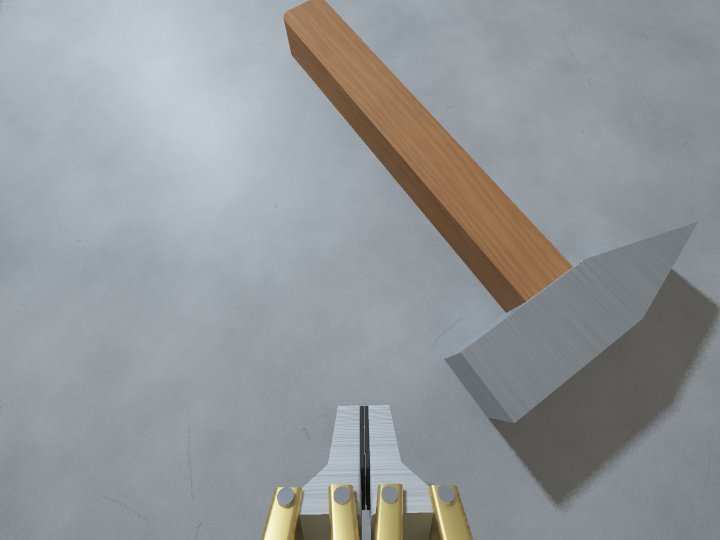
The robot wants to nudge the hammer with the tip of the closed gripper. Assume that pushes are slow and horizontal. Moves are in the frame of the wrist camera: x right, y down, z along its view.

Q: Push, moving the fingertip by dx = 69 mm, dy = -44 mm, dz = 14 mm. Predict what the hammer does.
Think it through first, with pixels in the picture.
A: The push goes from (364, 427) to (536, 302).
In the picture, it goes mostly right.
The center of mass is at (540, 299). Projected to the push's height, it's at (546, 296).
The push's line passes through the center of mass.
Pushing right, through the center of mass, slides it with almost no turn.
Answer: It slides along with almost no turn.

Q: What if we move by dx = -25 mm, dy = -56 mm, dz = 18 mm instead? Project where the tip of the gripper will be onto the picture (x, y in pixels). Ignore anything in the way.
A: (304, 272)
